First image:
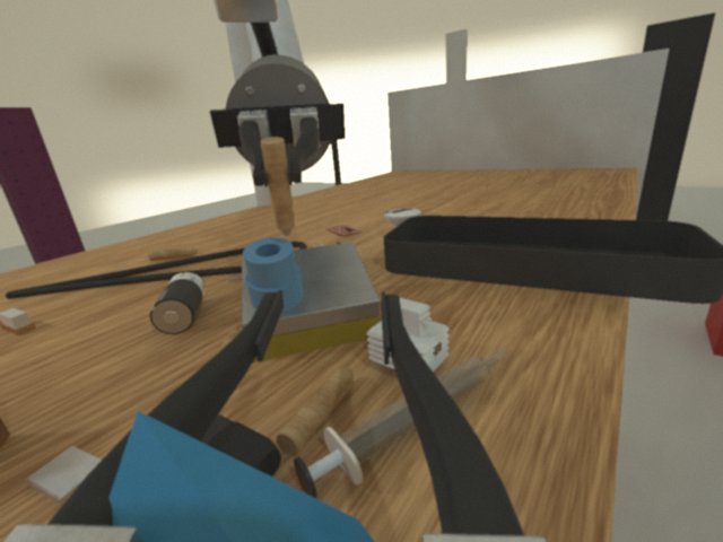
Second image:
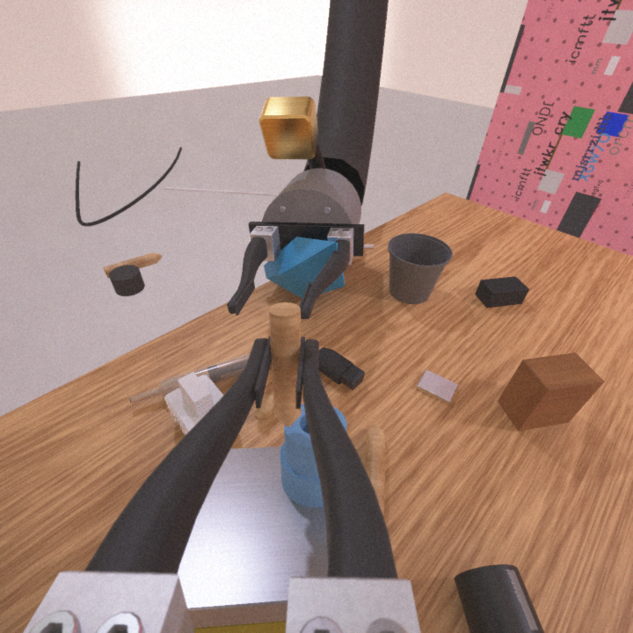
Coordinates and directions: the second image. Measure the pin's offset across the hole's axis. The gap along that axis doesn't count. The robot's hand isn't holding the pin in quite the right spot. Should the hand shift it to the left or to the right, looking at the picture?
It should shift it to the right.
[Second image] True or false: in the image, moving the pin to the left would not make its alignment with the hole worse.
False
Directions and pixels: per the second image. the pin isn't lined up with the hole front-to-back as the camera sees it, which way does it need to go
back, away from the camera
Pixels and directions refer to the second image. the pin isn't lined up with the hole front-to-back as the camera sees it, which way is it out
forward, toward the camera
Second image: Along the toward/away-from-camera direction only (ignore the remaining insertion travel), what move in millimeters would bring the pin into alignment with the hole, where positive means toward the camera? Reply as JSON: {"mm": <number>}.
{"mm": -5.3}
